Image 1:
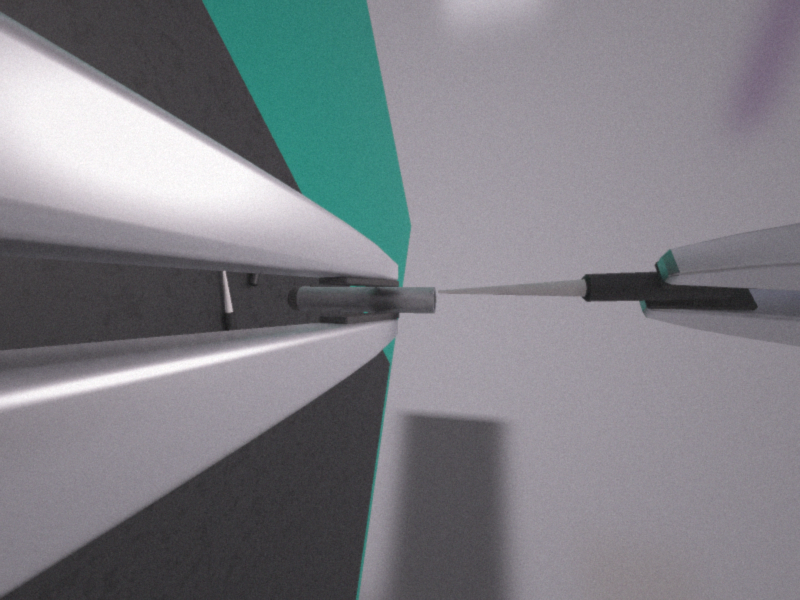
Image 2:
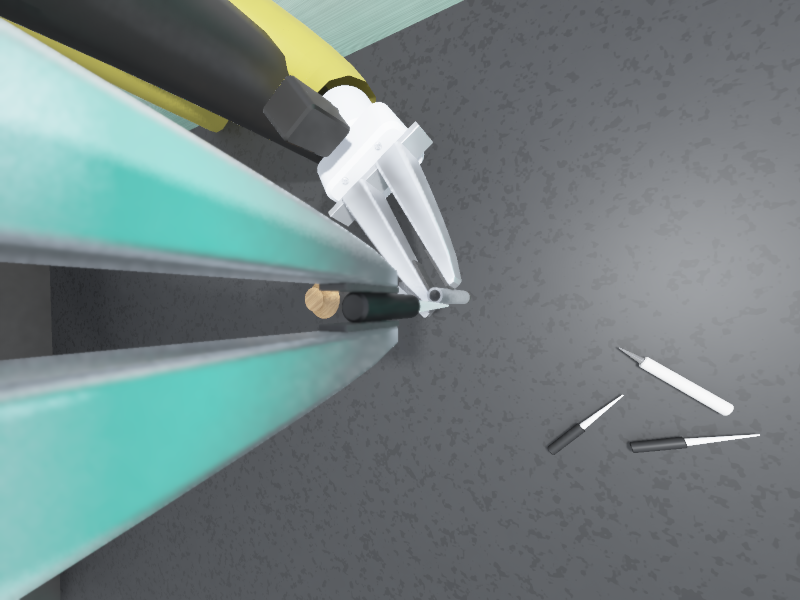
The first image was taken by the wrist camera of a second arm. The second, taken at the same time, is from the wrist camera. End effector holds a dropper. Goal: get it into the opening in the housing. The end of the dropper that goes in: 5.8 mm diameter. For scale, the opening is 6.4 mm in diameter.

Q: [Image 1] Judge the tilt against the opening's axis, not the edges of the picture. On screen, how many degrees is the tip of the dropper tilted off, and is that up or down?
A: 2°, down
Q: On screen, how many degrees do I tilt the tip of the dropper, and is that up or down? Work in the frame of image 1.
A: 2°, up
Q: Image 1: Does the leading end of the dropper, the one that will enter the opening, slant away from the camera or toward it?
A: toward
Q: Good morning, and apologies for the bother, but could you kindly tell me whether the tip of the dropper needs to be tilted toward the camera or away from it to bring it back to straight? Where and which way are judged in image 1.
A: Away
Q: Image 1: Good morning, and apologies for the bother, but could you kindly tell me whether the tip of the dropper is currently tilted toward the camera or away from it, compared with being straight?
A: Toward
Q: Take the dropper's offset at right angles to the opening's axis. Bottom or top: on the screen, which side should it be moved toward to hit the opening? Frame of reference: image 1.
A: bottom
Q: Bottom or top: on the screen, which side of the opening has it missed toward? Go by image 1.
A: top
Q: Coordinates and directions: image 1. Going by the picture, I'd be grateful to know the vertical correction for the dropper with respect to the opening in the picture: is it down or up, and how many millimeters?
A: Down, 3.0 mm
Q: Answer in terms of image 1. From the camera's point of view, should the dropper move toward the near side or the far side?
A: Toward the near side.
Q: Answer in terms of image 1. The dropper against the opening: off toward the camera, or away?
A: away
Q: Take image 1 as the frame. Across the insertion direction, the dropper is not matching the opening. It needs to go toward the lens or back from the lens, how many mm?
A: Toward the lens, 8.7 mm.
